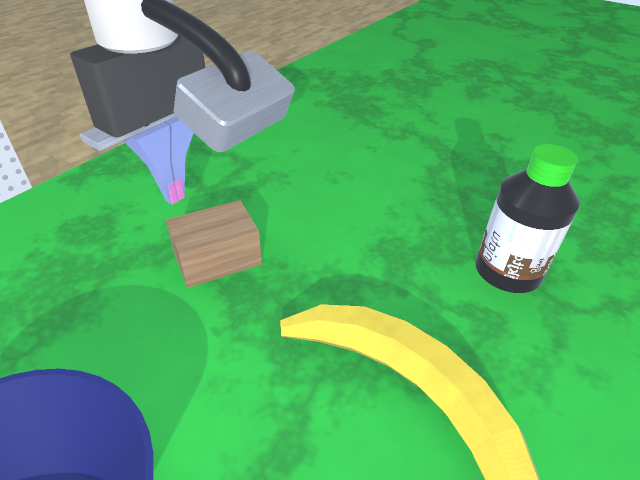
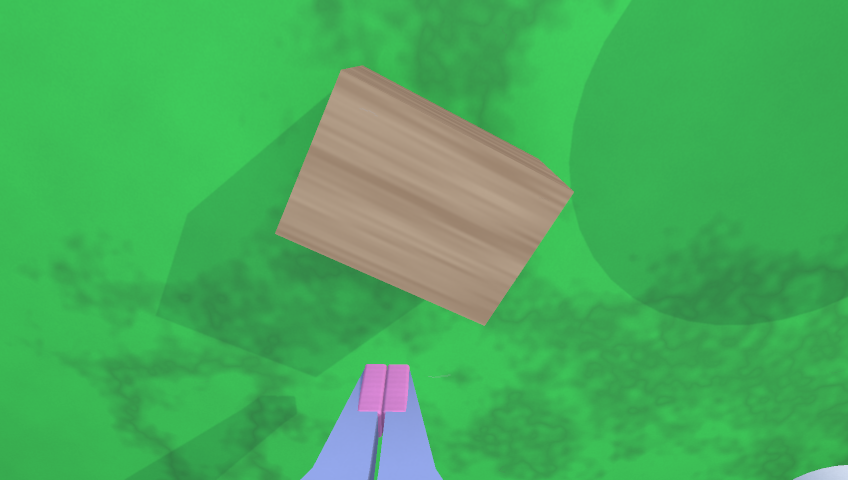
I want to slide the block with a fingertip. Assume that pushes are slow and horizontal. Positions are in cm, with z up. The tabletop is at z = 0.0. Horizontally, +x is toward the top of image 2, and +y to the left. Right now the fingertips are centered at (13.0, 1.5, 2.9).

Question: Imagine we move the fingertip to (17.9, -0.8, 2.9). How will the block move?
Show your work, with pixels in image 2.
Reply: The push goes from (387, 376) to (463, 235).
In image 2, it goes mostly up.
The center of mass is at (421, 192). Projected to the push's height, it's at (421, 203).
The push's line passes right of the center of mass.
Pushing up, right of the center of mass, turns it counterclockwise.
Answer: It slides, and turns counterclockwise by about 30° (seen from above).
